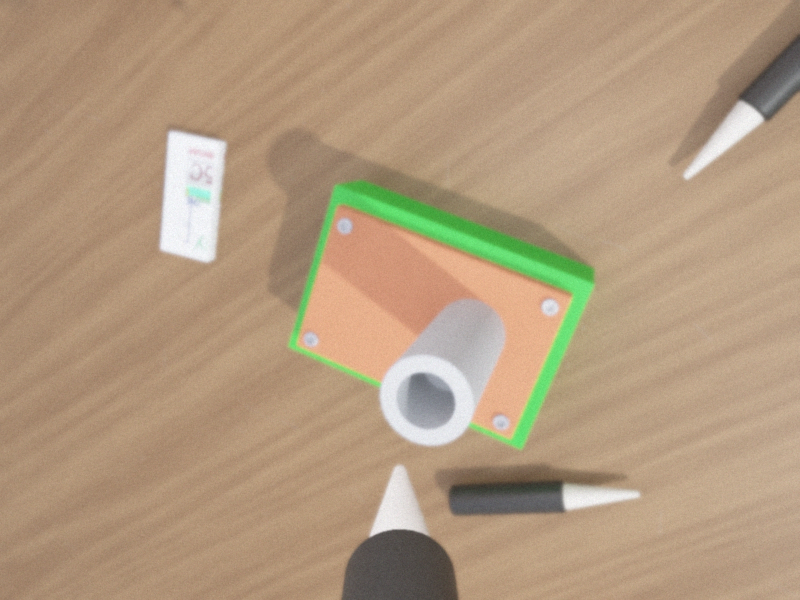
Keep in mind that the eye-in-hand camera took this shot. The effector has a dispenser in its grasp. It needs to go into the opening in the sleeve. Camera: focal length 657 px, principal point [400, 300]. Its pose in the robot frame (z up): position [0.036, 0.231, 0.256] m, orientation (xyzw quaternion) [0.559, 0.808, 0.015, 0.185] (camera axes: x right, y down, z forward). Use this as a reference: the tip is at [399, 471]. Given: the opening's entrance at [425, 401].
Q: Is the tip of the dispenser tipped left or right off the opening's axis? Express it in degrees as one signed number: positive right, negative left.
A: -16
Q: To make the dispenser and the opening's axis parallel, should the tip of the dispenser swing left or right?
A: Right
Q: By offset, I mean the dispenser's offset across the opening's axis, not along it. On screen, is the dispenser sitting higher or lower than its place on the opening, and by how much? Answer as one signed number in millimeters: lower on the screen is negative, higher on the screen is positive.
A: +14.9 mm
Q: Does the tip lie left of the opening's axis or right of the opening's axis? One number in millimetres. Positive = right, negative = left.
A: 11.7
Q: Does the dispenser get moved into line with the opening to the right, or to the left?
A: left
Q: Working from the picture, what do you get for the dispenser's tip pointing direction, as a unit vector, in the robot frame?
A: [0.15, -0.24, -0.96]
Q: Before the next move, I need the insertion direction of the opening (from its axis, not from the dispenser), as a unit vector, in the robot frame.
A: [0.00, 0.00, -1.00]
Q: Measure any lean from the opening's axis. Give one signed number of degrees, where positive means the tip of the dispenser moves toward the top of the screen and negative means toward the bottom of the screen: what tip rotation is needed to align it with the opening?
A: 4
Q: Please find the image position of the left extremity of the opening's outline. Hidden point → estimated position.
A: [395, 397]
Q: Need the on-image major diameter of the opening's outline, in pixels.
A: 62 px
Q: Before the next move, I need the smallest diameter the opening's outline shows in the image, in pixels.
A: 55 px
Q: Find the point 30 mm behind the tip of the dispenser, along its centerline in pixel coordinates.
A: [399, 582]
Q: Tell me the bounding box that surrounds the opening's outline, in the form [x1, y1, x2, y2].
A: [396, 371, 455, 429]
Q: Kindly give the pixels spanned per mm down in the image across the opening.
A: 3.6
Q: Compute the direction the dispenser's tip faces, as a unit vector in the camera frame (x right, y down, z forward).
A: [0.00, -0.18, 0.98]
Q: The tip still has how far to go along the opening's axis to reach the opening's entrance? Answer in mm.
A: 63.7 mm
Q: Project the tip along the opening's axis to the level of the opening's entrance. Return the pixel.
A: [471, 351]
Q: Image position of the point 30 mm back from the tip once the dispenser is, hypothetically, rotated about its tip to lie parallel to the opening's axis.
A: [329, 590]
